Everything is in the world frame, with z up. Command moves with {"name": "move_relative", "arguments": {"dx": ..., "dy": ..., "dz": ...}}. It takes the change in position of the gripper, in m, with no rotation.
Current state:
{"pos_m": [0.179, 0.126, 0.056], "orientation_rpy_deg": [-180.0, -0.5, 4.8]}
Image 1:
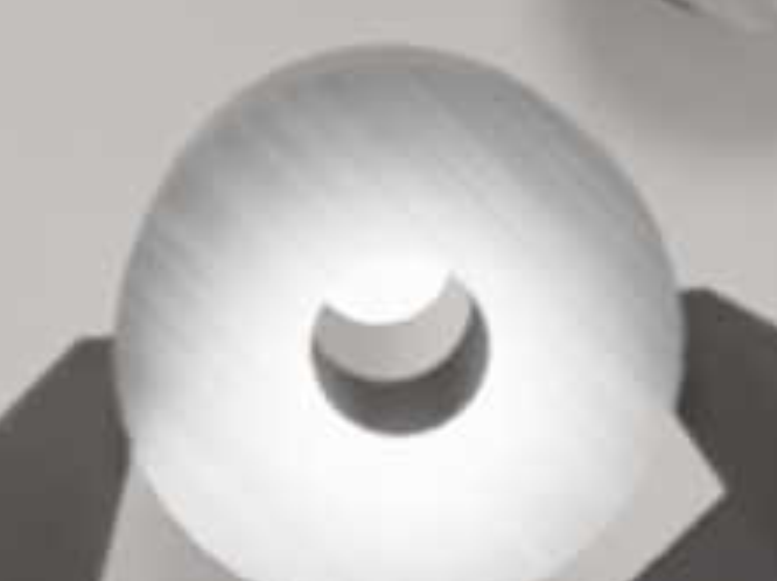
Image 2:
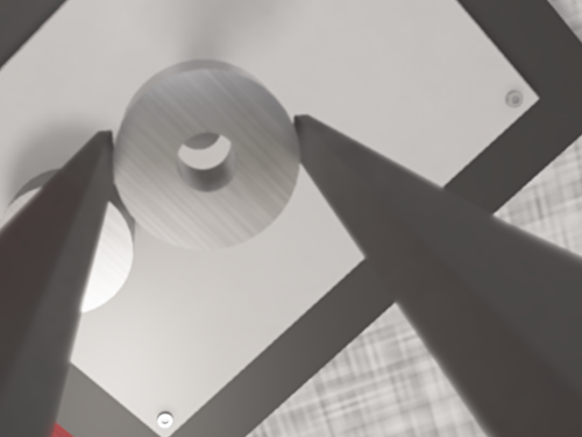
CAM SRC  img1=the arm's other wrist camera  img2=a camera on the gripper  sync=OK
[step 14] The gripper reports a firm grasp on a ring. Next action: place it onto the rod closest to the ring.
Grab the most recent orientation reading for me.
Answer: [-180.0, -0.5, 4.8]
